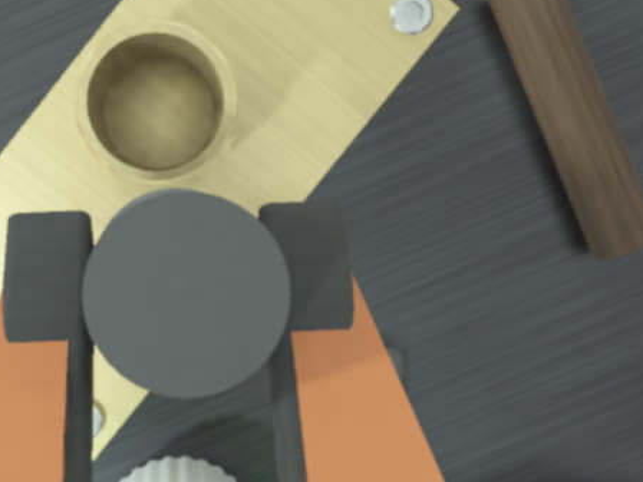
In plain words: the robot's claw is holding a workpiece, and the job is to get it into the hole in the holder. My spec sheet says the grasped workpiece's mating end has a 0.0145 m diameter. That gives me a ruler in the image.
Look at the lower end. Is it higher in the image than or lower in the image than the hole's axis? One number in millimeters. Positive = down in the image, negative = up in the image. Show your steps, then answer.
Lower end at (167,252), hole at (155,102)
Gap along the axis ≈ 10.0 mm
Pushed straight in, it lands at (168,245)
Its miss has a component of 143.6 px down in the image
Scale that way ≈ 9.26 px/mm
Offset = 143.6 / 9.26 = 15.5 mm
So: 15.5
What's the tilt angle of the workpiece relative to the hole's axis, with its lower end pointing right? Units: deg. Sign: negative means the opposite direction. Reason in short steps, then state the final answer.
Lower end at (167,252)
30 mm back along its center line: (182,286)
If it were straight, that would be at (166,282)
The difference has a component of 16.2 px right
At about 12.79 px/mm, that's 16.2 / 12.79 = 1.3 mm
Its back end leans asin(1.3 / 30) = 2° that way, so its lower end points left
So: -2
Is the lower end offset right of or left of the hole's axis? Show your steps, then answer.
Lower end at (167,252), hole at (155,102)
Gap along the axis ≈ 10.0 mm
Pushed straight in, it lands at (168,245)
Its miss has a component of 12.5 px right
Scale that way ≈ 9.24 px/mm
Offset = 12.5 / 9.24 = 1.4 mm
So: right
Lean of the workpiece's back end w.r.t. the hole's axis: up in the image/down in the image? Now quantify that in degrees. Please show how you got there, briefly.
Lower end at (167,252)
30 mm back along its center line: (182,286)
If it were straight, that would be at (166,282)
The difference has a component of 4.4 px down in the image
At about 12.72 px/mm, that's 4.4 / 12.72 = 0.3 mm
Its back end leans asin(0.3 / 30) = 1° that way, so its lower end points up in the image
So: down, 1 degree
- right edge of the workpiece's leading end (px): (224,252)
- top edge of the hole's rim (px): (155,32)
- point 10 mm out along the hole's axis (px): (154,98)
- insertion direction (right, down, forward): [-0.02, -0.10, 0.99]
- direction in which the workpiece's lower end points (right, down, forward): [-0.06, -0.12, 0.99]
